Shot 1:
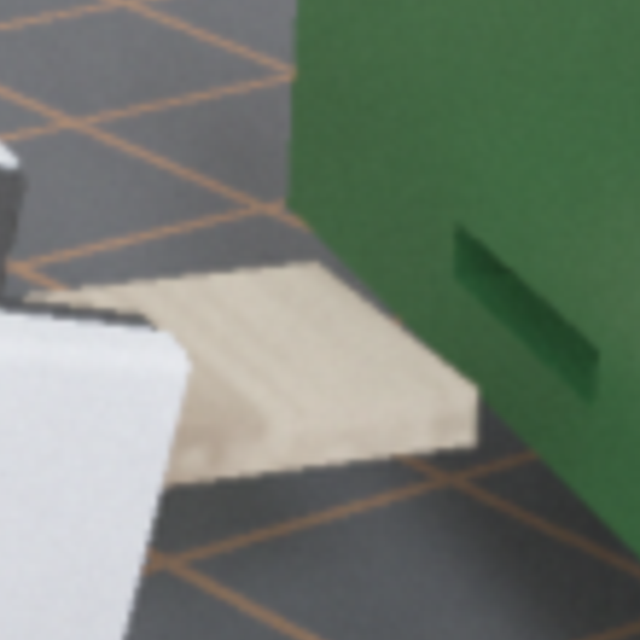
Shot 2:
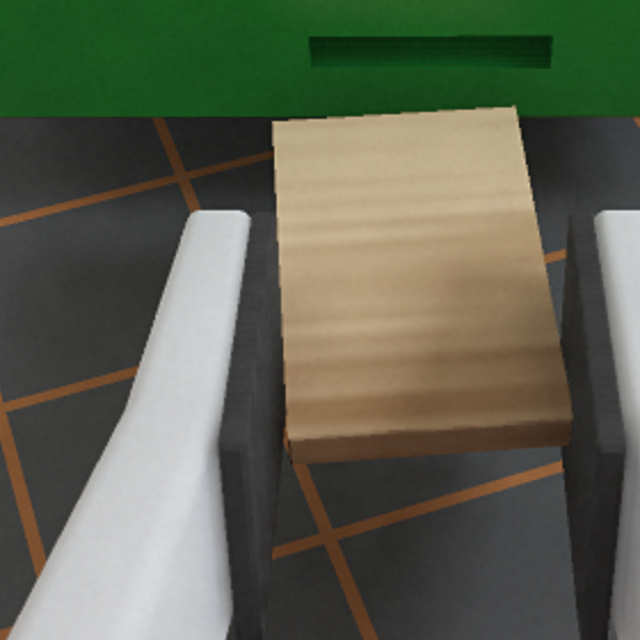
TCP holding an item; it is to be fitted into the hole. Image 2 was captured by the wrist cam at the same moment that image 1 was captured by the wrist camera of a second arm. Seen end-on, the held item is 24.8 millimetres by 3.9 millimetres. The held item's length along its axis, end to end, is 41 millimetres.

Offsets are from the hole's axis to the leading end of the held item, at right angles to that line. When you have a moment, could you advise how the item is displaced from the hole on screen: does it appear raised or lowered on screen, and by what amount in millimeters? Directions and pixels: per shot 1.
Lowered, 1.8 mm
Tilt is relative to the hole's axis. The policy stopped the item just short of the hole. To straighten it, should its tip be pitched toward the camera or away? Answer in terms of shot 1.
Its tip should be pitched toward the camera.
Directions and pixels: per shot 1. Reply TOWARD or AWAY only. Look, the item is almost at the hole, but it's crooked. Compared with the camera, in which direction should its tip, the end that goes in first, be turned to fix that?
TOWARD
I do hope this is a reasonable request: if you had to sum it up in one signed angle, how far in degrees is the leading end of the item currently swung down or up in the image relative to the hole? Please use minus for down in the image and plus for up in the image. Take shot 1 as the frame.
+1.9°
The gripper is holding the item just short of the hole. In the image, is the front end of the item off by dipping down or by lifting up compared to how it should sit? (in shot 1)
up
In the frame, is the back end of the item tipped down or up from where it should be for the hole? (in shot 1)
down
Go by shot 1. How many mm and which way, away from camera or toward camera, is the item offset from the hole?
4.8 mm away from the camera.
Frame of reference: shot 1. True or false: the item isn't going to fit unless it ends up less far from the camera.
True
